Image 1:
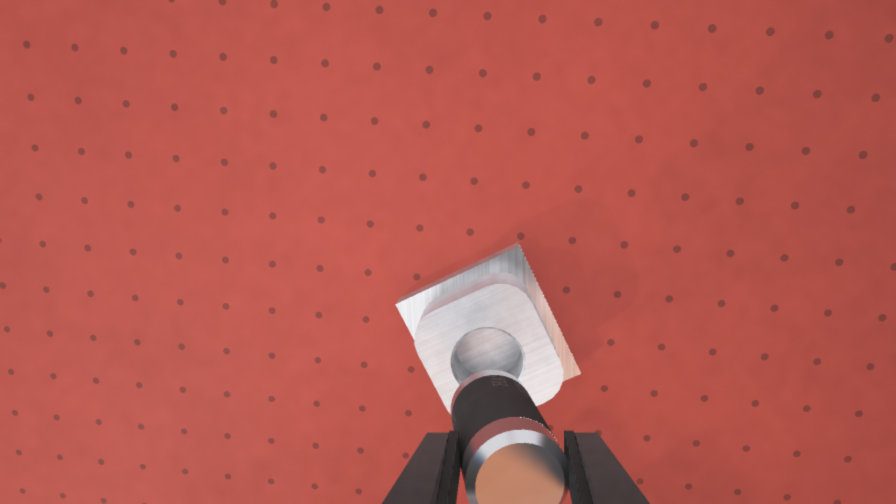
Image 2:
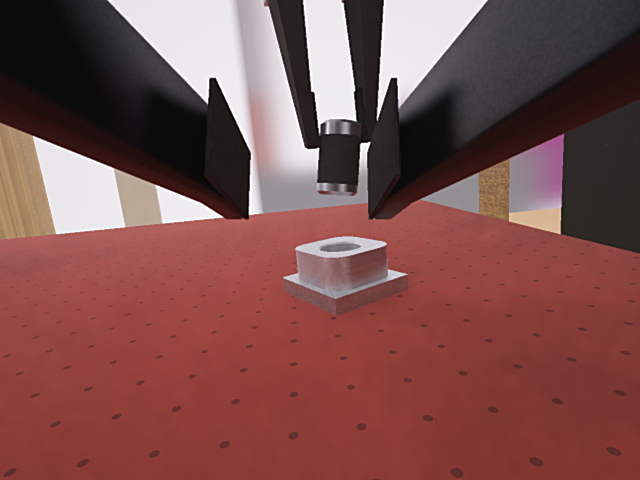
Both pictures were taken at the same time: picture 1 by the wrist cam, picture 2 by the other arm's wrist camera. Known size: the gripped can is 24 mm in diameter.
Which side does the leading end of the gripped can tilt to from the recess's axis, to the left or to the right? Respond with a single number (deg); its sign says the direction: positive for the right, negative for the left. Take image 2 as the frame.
-8
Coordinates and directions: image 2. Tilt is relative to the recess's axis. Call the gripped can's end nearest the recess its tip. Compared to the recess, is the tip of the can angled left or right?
Left.
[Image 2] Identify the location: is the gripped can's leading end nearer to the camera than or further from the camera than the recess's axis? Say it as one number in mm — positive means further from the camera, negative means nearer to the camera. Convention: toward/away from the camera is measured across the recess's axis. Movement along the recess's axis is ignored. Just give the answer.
-0.5
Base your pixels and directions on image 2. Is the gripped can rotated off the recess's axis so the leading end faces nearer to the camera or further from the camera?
nearer
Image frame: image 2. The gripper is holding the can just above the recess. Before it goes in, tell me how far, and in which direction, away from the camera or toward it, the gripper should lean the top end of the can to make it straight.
5 degrees, toward the camera
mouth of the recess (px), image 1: (488, 362)
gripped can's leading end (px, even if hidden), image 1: (489, 405)
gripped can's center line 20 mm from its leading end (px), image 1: (501, 437)
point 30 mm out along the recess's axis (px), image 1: (488, 401)
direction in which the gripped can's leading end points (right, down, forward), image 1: [-0.08, -0.12, 0.99]
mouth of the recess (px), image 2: (340, 246)
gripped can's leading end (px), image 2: (336, 195)
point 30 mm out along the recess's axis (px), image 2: (336, 197)
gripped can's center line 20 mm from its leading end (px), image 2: (338, 160)
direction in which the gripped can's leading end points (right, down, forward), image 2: [-0.05, 0.99, 0.12]
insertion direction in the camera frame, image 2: [0.09, 0.98, 0.20]
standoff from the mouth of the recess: 31.2 mm
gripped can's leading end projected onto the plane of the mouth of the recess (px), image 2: (341, 246)
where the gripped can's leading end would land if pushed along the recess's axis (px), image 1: (489, 364)
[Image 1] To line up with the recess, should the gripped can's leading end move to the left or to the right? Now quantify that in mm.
0.3 mm left
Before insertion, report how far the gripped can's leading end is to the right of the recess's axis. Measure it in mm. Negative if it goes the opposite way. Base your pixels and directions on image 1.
0.3
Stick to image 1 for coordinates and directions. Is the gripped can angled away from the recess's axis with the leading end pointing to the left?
yes
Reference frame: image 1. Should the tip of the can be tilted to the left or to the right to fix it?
The tip should be tilted to the right.
